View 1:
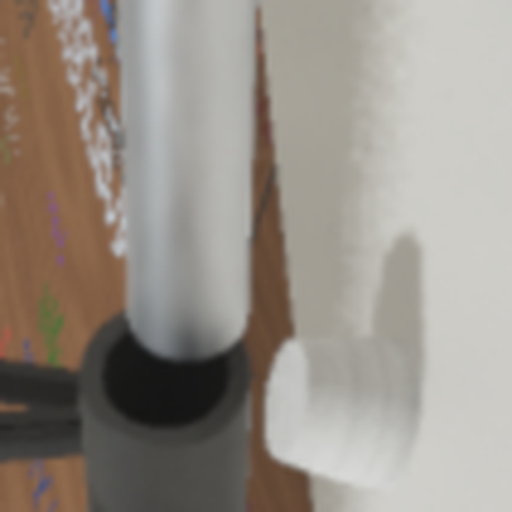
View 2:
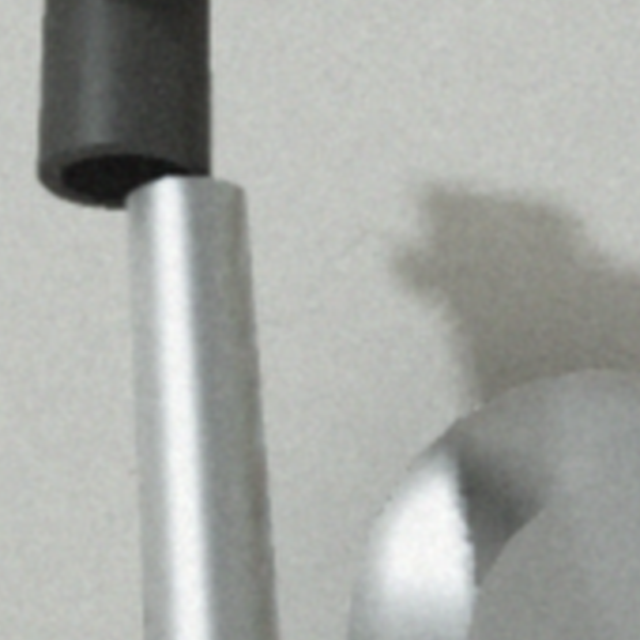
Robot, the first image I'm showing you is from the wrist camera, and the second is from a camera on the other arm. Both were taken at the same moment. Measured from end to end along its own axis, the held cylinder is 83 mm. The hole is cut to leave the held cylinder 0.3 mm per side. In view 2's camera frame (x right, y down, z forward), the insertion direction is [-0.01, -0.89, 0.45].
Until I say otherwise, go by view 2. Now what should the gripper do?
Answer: Swing the held cylinder's back end 3° left, pivoting on its tip. Shift the held cylinder 6 mm left and 3 mm toward the camera. Then guide it straight in.
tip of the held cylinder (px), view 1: (188, 311)
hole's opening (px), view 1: (165, 370)
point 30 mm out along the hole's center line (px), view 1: (164, 178)
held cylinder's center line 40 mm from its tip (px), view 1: (187, 23)
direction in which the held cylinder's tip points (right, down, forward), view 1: [-0.02, 0.71, 0.70]
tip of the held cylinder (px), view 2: (186, 199)
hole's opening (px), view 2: (124, 180)
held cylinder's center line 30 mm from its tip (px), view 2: (205, 521)
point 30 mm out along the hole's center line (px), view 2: (120, 507)
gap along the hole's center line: 1 mm
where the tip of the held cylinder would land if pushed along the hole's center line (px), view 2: (186, 192)
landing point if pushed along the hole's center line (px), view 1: (188, 315)
